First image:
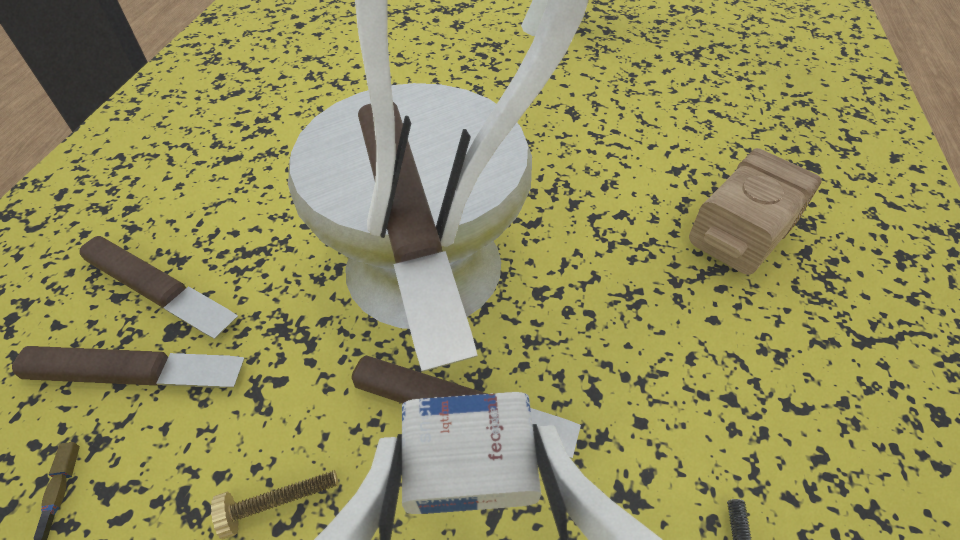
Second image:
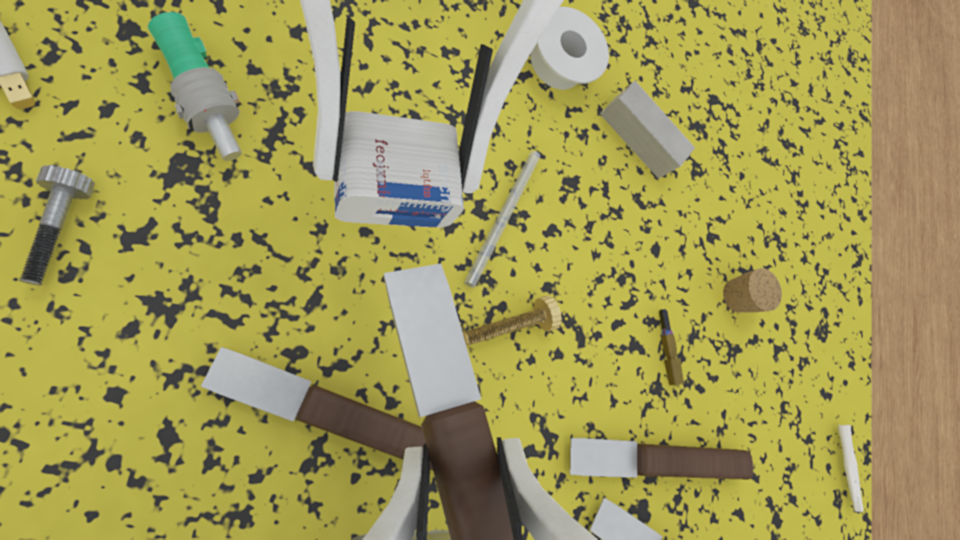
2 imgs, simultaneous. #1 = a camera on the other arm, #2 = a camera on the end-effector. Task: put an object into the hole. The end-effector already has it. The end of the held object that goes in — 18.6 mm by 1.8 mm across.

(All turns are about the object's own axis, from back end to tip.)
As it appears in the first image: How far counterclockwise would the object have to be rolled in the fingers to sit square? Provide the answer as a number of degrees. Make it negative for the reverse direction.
-22

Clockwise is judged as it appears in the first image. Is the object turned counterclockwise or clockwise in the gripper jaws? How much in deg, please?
22 degrees counterclockwise

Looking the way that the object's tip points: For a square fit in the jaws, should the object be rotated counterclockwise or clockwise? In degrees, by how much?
22 degrees counterclockwise
